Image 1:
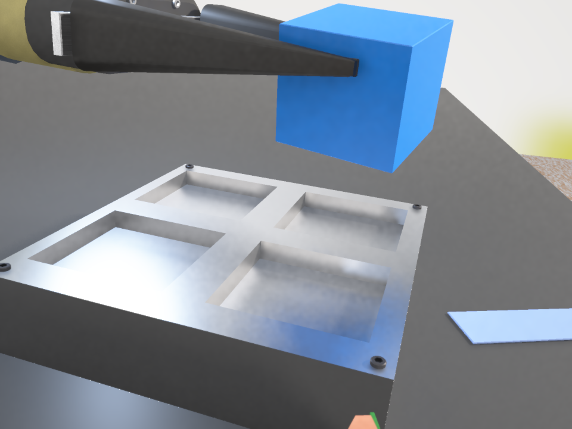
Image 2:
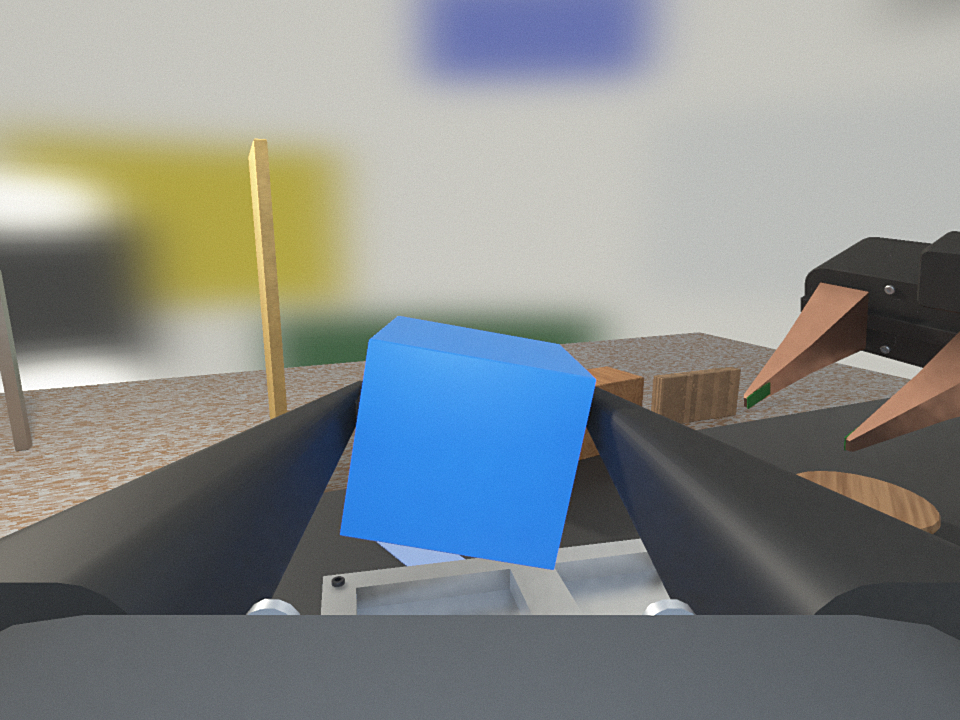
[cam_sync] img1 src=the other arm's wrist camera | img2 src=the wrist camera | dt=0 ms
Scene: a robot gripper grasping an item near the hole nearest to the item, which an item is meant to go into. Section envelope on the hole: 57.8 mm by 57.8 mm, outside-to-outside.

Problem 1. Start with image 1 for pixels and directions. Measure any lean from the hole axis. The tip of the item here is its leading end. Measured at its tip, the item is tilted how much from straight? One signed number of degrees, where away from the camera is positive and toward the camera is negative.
+11°
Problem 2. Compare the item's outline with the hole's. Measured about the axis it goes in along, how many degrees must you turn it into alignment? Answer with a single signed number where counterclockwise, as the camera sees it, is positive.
+12 degrees
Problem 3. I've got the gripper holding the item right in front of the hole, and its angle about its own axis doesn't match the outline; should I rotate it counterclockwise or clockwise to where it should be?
Rotate it 12° counterclockwise.
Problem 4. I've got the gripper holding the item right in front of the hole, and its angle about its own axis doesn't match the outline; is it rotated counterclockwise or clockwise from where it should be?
It's rotated 12° clockwise from where it should be.
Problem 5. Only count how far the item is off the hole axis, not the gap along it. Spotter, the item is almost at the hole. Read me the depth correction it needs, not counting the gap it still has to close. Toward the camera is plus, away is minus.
-1.2 mm
